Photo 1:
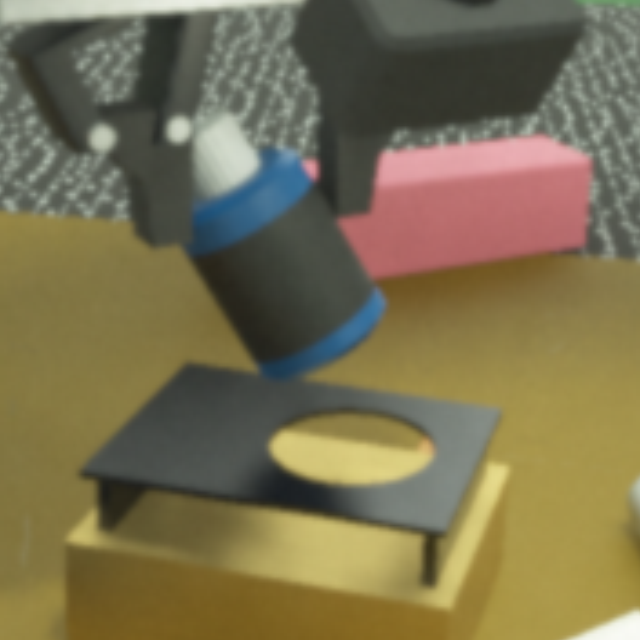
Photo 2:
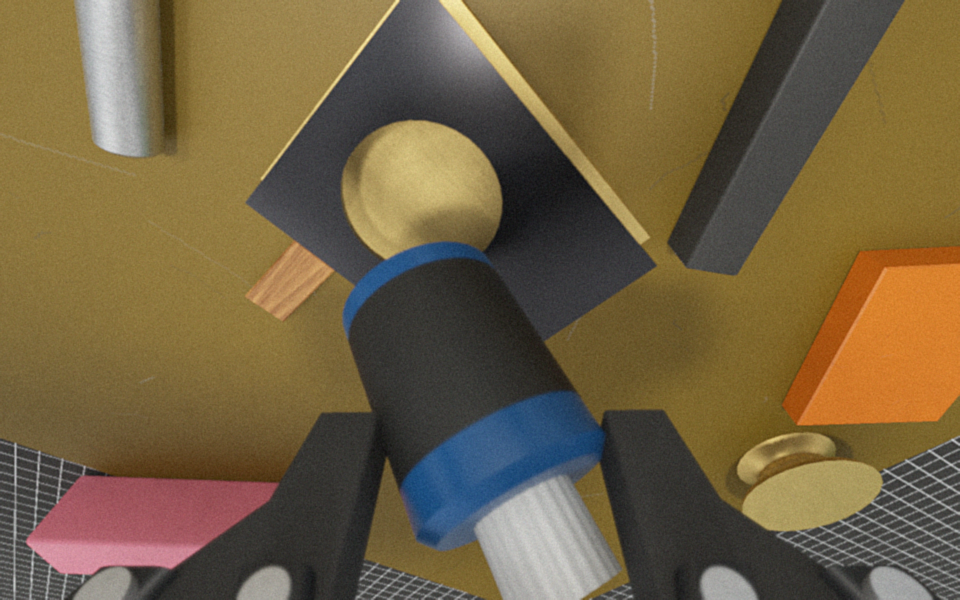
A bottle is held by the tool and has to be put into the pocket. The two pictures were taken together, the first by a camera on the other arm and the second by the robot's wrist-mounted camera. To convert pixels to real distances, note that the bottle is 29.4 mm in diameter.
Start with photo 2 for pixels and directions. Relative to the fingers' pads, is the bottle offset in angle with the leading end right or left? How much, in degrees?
Left, 26°
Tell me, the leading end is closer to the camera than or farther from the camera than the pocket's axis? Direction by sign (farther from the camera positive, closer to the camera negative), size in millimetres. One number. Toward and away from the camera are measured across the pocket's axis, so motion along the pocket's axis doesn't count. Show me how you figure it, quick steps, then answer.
Photo 2: leading end at [418, 295], pocket at [421, 205]
Photo 1: leading end at [327, 343], pocket at [352, 443]
Let g be the gap along the axis, d the offset away from photo 2's camera, and s the offset to the right in photo 2
s ≈ 4.0 mm
In photo 2 it looks 15.9 mm out along the axis: 0.4 g + 0.91 d - 0.05 s = 15.9
In photo 1 it looks 20.0 mm out along the axis: 0.89 g + 0.44 d - 0.11 s = 20.0
Solving: g = 18.2 mm, d = 9.7 mm
So: 9.7
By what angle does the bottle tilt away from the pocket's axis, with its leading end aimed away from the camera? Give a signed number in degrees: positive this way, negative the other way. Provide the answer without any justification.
-9
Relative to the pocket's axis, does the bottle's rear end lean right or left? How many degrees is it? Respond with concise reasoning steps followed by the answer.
Leading end at [418, 295]
30 mm back along its center line: [489, 437]
If it were straight, that would be at [389, 424]
The difference has a component of 107.2 px right
At about 7.07 px/mm, that's 107.2 / 7.07 = 15.2 mm
Its rear end leans asin(15.2 / 30) = 30° that way, so its leading end points left
So: Right, 30°
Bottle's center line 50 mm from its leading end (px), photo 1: [201, 137]
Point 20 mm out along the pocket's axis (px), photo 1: [356, 353]
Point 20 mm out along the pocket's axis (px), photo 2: [407, 251]
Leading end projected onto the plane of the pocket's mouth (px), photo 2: [429, 249]
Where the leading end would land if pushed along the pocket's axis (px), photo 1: [324, 424]
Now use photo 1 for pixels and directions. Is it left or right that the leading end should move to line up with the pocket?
Right
